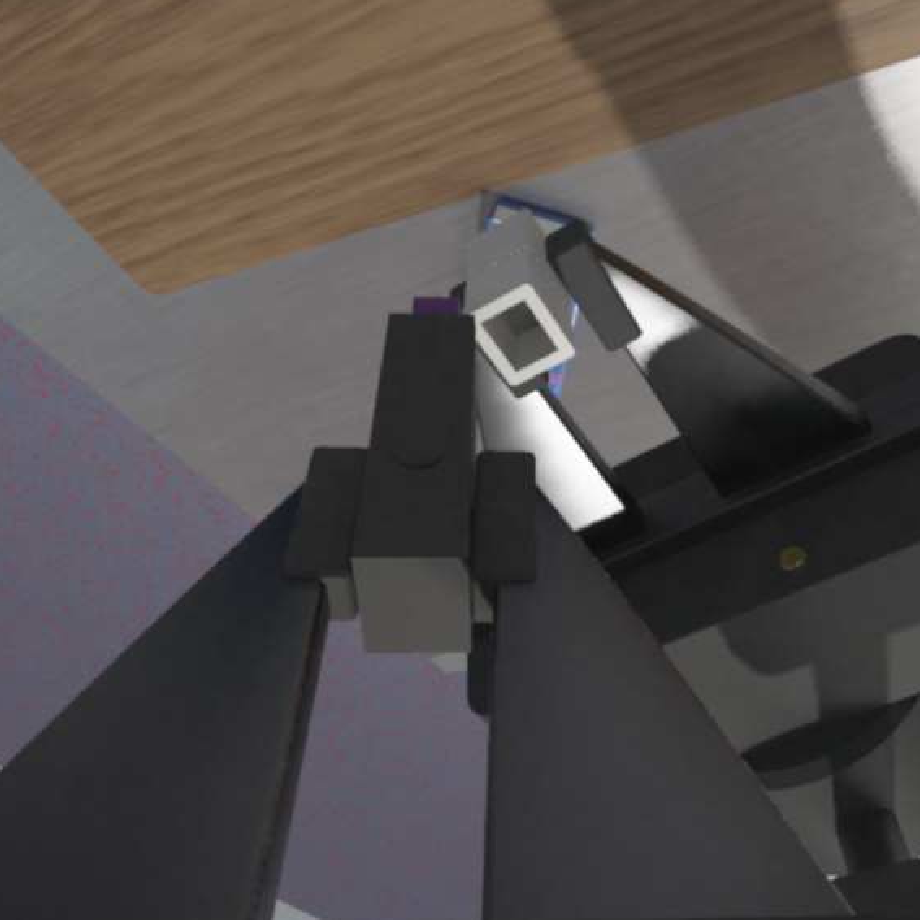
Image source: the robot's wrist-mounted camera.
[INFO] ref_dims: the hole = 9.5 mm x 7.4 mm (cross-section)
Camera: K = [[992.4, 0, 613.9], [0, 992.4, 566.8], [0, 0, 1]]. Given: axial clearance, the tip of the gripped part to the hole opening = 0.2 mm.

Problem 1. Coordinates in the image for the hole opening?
(520, 337)
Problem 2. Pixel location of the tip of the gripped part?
(438, 322)
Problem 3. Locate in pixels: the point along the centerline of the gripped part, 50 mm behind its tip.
(417, 570)
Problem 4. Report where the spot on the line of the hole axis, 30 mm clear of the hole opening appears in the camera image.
(520, 469)
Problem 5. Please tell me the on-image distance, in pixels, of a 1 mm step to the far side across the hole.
6.2
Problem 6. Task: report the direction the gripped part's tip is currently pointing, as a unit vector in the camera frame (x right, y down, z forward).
[-0.08, -0.69, 0.72]
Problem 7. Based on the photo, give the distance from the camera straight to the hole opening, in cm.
14.6 cm
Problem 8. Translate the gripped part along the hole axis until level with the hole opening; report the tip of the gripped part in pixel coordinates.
(438, 321)
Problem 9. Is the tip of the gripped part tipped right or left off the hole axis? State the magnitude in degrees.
left, 0.8°
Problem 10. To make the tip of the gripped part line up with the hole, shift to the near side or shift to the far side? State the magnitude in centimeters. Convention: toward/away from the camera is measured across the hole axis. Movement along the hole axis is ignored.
far side, 0.1 cm
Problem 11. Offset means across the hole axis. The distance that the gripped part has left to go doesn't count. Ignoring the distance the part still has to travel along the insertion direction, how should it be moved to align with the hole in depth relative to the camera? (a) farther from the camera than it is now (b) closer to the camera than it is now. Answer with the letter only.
a
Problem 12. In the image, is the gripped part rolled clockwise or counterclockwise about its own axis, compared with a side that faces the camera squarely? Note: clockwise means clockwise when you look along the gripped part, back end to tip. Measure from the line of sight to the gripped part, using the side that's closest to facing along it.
counterclockwise
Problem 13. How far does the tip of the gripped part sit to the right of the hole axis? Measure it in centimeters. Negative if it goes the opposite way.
-1.1
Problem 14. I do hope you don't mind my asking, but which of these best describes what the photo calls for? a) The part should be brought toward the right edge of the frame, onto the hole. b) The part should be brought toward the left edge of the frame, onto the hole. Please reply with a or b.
a
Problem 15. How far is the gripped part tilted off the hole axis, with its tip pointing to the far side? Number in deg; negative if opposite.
0.6
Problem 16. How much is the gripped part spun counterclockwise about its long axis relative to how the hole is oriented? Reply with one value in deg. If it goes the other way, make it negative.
-32.9
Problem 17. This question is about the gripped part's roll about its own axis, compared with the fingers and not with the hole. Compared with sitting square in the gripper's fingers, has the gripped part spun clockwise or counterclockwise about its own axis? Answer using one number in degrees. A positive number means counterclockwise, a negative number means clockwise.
0.0
